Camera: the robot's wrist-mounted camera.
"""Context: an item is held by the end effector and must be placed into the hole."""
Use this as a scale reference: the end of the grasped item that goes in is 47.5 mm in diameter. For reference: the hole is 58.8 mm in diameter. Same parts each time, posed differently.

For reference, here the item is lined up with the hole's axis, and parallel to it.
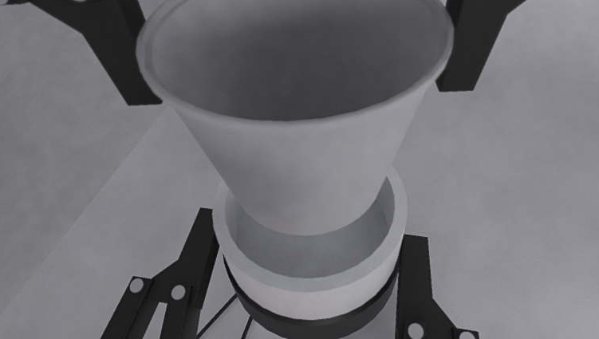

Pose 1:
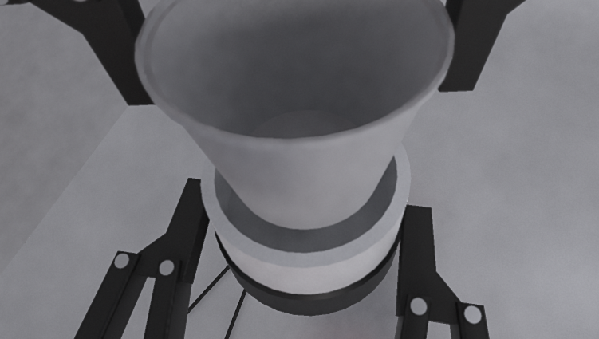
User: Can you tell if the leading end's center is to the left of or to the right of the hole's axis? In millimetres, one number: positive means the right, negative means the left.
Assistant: 0.3

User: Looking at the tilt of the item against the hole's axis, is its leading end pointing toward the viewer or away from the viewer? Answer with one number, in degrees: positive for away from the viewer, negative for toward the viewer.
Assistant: 0

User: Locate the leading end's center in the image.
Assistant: (306, 162)

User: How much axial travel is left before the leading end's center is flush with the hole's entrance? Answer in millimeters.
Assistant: 0.2 mm

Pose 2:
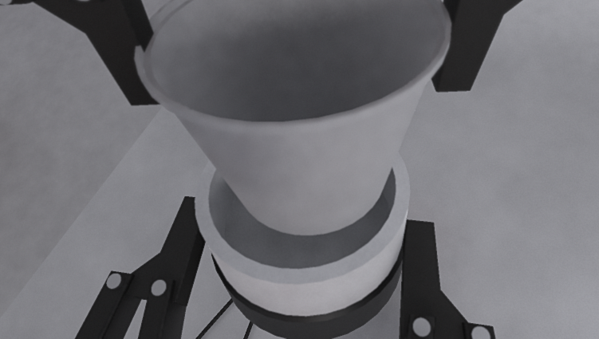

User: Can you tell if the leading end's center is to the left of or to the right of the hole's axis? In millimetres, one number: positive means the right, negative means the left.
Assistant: 3.4

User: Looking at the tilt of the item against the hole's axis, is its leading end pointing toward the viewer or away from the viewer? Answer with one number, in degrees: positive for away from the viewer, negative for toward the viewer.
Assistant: 0

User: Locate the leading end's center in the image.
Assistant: (310, 170)

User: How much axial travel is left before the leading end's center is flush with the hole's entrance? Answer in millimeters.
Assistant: 0.8 mm

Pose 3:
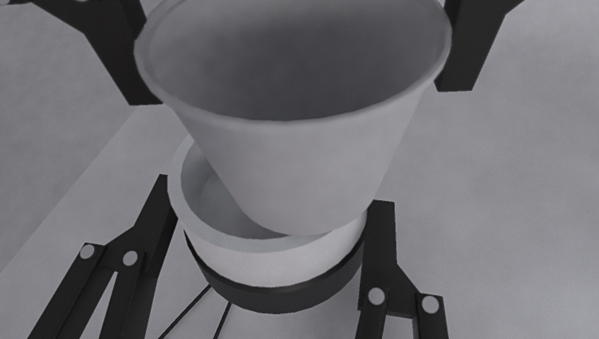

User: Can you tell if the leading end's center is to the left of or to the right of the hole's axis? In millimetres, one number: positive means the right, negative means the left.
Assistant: 10.7

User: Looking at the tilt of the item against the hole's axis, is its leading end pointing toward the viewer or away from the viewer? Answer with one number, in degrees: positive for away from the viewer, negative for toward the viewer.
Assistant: 0

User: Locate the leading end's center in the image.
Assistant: (305, 170)

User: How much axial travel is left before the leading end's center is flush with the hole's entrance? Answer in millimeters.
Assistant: 0.9 mm

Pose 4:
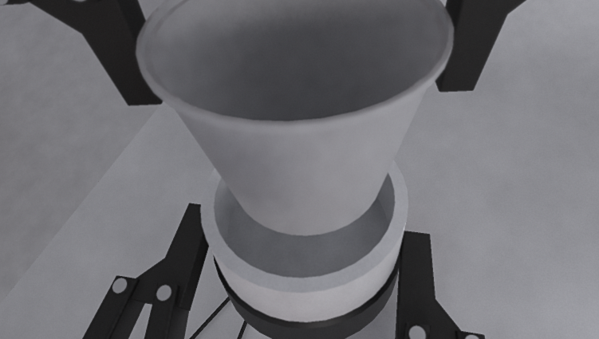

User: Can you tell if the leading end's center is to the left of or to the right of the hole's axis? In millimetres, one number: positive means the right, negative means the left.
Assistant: 1.6

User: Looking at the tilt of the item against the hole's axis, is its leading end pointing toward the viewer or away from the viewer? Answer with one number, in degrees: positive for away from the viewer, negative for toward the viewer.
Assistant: 0

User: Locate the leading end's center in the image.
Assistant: (307, 170)

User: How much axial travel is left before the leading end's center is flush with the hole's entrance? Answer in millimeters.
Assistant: 7.0 mm

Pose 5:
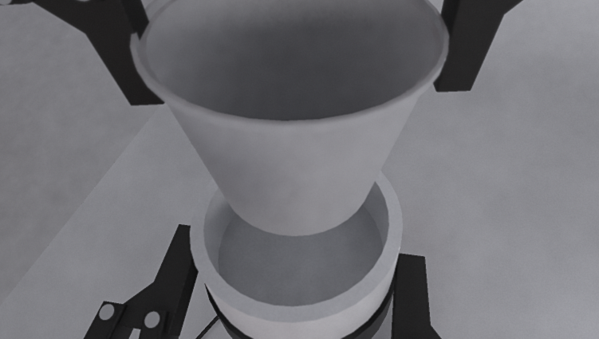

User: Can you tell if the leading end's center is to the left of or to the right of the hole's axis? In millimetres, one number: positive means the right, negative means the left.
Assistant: 1.9

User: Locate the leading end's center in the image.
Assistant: (296, 170)

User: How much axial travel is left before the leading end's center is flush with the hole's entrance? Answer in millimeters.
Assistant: 9.3 mm

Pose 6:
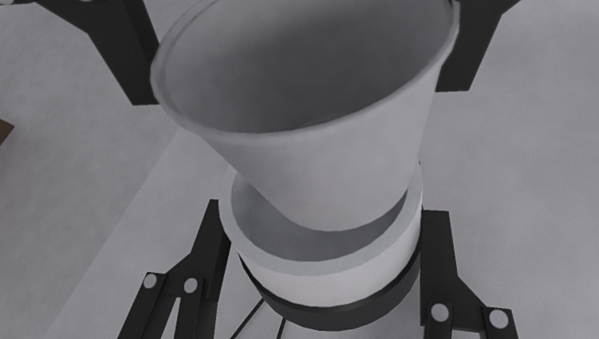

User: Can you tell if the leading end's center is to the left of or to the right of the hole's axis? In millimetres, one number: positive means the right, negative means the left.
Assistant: 7.4

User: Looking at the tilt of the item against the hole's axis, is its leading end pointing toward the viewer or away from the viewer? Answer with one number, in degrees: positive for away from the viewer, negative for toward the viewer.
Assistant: 2

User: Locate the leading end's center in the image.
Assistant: (337, 164)

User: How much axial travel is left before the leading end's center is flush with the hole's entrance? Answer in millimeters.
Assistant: 4.5 mm

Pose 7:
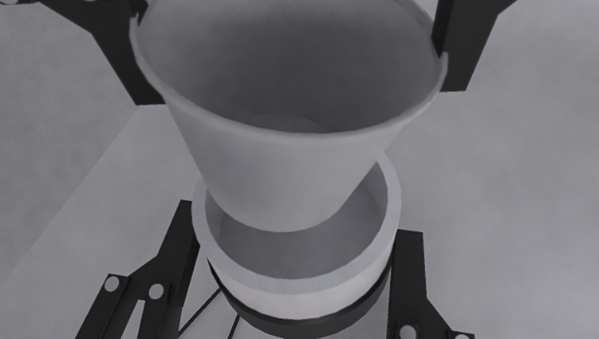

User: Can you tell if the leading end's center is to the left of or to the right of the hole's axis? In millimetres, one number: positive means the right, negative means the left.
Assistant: -3.8

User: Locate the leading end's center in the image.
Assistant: (280, 165)

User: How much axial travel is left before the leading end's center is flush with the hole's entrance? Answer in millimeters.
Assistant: 5.6 mm
